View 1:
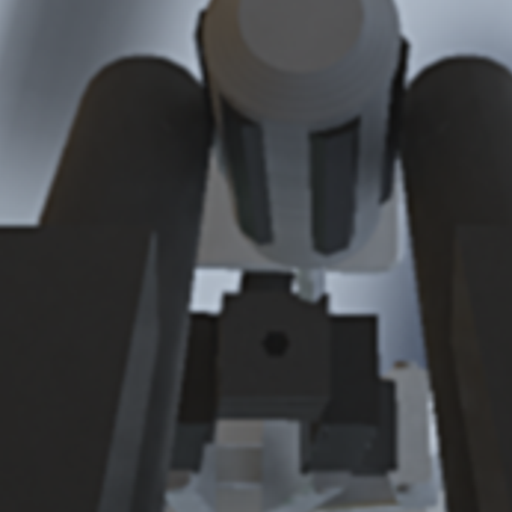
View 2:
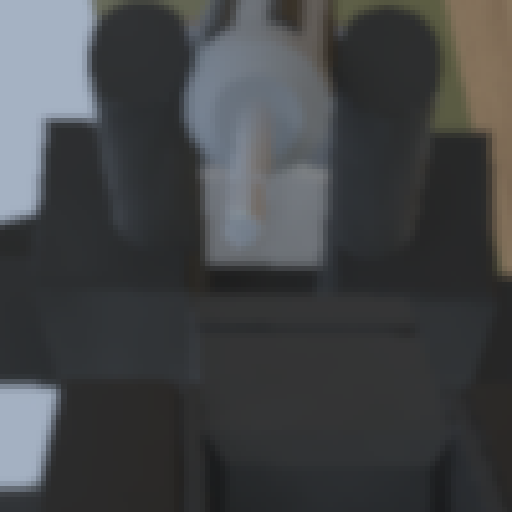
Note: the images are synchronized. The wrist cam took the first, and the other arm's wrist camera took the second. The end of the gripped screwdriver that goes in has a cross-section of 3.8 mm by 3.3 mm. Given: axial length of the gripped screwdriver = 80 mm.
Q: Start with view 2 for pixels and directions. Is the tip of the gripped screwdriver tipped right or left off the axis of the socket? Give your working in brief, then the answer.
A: Tip at [244, 229]
50 mm back along its center line: [262, 71]
If it were straight, that would be at [223, 85]
The difference has a component of 40.1 px right
At about 8.56 px/mm, that's 40.1 / 8.56 = 4.7 mm
Its rear end leans asin(4.7 / 50) = 5° that way, so its tip points left
So: left
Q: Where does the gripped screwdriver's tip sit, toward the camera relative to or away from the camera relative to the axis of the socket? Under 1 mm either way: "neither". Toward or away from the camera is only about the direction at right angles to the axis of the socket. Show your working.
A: Tip at [244, 229], socket at [296, 389]
Gap along the axis ≈ 34.4 mm
Pushed straight in, it lands at [266, 387]
Its miss has a component of 6.2 px toward the camera
Scale that way ≈ 12.58 px/mm
Offset = 6.2 / 12.58 = 0.5 mm
So: neither
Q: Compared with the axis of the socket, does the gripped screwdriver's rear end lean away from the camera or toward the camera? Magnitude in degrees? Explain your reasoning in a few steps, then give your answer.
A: Tip at [244, 229]
50 mm back along its center line: [262, 71]
If it were straight, that would be at [223, 85]
The difference has a component of 8.5 px toward the camera
At about 8.25 px/mm, that's 8.5 / 8.25 = 1.0 mm
Its rear end leans asin(1.0 / 50) = 1° that way, so its tip points away from the camera
So: 1° toward
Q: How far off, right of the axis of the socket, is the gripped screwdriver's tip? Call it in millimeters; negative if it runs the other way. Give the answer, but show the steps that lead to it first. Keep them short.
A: Tip at [244, 229], socket at [296, 389]
Gap along the axis ≈ 34.4 mm
Pushed straight in, it lands at [266, 387]
Its miss has a component of 29.2 px left
Scale that way ≈ 13.55 px/mm
Offset = 29.2 / 13.55 = 2.2 mm
So: -2.2
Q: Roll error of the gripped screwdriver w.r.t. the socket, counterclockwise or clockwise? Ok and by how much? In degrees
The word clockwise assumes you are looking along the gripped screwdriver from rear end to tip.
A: 18° clockwise
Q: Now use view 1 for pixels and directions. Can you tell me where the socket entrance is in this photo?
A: [275, 343]
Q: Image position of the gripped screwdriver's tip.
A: [310, 287]
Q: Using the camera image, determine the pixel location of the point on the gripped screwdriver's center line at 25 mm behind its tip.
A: [308, 226]
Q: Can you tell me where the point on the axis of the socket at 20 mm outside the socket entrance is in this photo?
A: [285, 313]
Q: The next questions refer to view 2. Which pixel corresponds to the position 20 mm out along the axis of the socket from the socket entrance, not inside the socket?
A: [278, 289]
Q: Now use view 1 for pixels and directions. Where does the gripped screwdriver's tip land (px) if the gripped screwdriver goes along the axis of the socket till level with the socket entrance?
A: [291, 342]
